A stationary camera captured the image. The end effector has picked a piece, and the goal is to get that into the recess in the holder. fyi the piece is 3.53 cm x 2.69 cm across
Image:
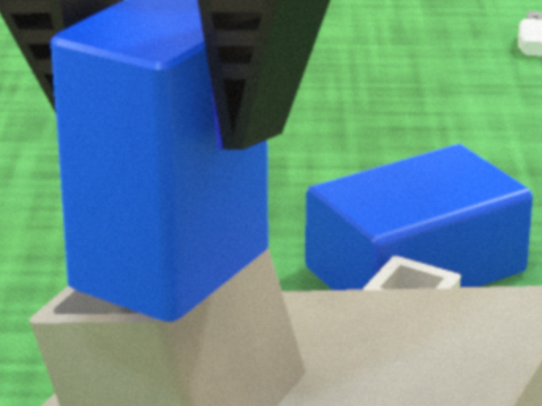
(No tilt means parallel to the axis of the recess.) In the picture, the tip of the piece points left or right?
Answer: left
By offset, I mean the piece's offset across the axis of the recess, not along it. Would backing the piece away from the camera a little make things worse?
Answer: No
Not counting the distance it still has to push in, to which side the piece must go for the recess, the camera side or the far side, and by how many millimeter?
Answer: To the far side, 18.5 mm.
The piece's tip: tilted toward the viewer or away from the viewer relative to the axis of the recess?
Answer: away
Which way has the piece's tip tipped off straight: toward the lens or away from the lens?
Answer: Away from the lens, by 10.1°.
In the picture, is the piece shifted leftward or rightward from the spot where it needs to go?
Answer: It's shifted rightward.
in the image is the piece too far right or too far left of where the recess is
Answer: too far right
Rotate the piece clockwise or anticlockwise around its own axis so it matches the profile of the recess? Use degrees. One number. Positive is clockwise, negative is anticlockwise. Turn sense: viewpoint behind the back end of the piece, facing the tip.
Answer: -4.5
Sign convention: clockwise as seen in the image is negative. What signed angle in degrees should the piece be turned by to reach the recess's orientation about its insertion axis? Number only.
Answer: 4.5
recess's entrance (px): (147,271)
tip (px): (169,268)
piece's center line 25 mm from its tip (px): (165,155)
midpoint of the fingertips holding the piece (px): (173,137)
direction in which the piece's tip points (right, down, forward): [0.02, 0.92, 0.38]
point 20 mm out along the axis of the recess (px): (119,185)
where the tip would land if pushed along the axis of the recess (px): (178,295)
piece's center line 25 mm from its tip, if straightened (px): (132,154)
